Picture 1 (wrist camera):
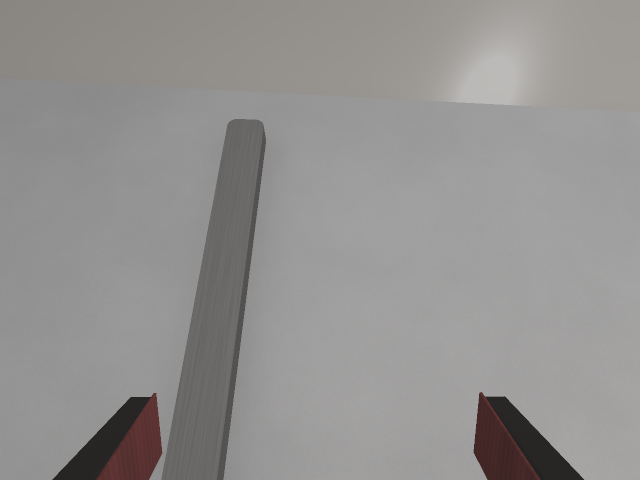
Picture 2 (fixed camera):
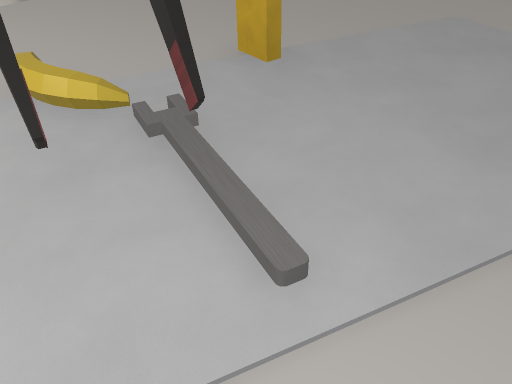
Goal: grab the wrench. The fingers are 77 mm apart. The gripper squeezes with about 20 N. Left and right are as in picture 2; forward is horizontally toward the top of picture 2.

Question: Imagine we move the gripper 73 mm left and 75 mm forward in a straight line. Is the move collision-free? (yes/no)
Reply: yes
